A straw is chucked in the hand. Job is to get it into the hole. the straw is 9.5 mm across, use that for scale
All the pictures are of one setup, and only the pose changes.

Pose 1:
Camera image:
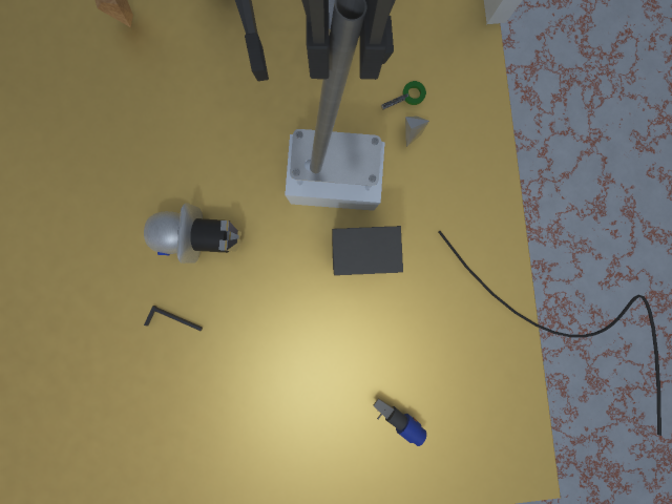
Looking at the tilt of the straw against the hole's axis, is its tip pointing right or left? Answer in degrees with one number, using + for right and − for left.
-7

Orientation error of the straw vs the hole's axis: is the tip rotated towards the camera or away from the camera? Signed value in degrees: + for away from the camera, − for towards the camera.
+1
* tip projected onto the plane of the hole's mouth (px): [316, 172]

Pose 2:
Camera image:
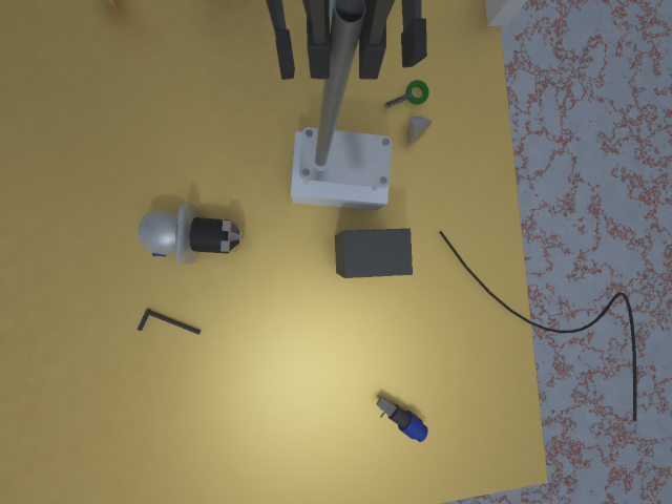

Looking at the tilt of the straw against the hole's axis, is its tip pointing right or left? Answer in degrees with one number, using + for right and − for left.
-1

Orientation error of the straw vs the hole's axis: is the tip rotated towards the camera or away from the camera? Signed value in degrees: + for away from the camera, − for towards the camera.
+1
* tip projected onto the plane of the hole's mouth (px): [320, 162]

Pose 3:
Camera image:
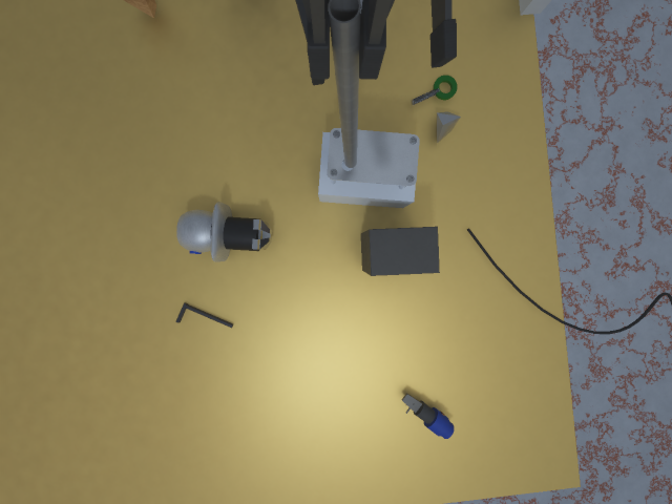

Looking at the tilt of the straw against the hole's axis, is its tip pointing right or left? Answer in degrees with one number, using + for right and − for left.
+5
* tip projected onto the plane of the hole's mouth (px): [349, 166]

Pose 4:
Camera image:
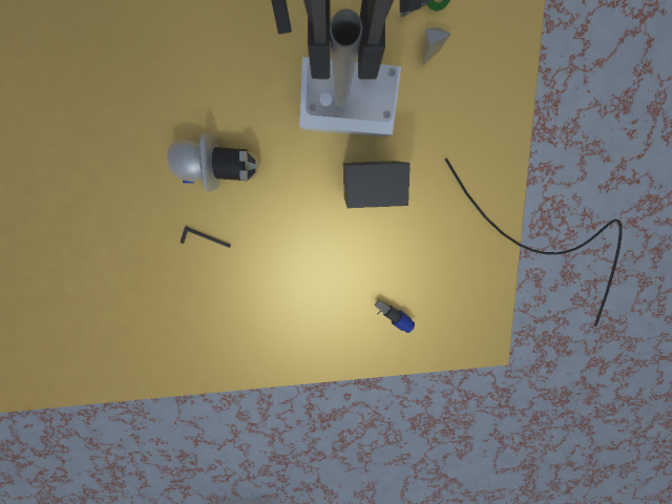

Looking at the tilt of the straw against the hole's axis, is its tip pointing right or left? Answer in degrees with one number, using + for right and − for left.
+2

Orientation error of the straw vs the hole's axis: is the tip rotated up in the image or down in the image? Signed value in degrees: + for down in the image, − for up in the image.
-1
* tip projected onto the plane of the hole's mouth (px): [340, 105]

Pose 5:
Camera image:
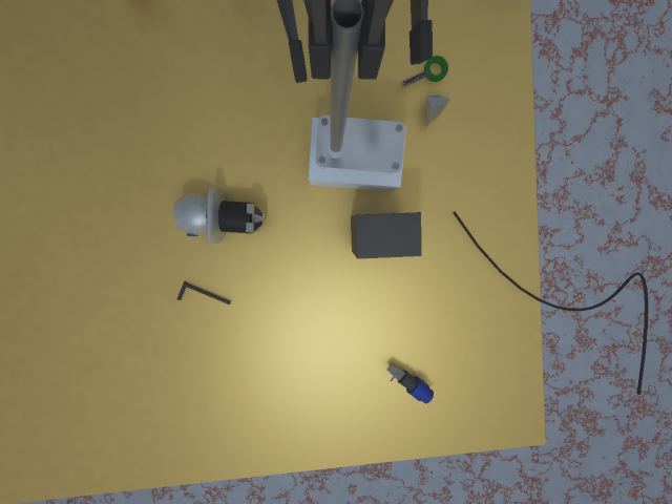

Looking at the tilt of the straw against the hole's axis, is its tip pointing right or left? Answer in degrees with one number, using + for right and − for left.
0

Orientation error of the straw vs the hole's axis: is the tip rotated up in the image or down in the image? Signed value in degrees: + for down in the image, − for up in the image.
0
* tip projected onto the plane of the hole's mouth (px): [335, 152]

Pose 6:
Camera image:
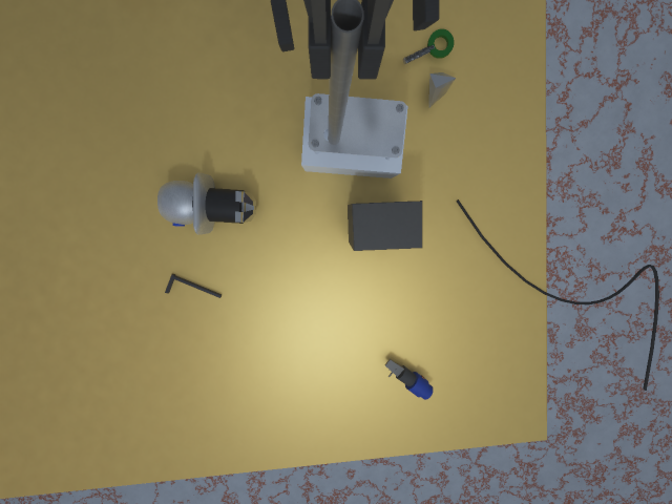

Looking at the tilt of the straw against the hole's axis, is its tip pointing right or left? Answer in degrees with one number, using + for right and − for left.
-1

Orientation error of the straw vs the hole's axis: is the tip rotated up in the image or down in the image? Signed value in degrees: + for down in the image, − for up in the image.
0
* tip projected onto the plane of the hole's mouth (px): [333, 138]

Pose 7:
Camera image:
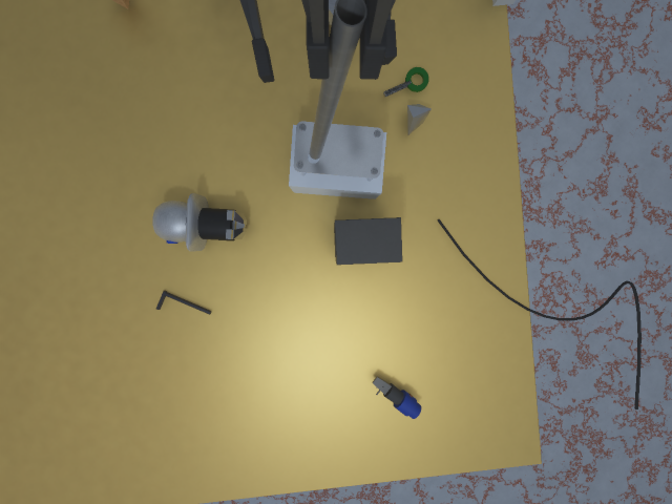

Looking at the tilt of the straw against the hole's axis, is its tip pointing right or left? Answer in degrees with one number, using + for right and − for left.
-7

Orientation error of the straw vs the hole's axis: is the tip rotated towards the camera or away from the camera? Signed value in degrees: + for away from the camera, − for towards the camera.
+2
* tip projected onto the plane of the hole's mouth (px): [316, 160]

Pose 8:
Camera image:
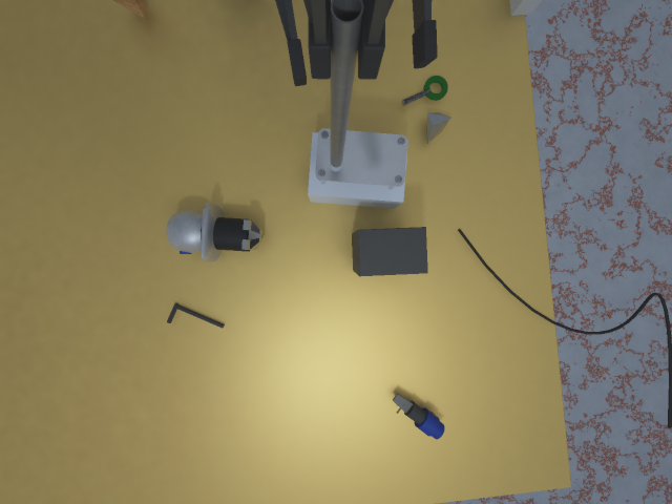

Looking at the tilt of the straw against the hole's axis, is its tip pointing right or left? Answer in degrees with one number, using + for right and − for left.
0

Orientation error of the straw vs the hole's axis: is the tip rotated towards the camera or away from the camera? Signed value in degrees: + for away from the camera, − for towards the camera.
0
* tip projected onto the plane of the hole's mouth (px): [336, 165]
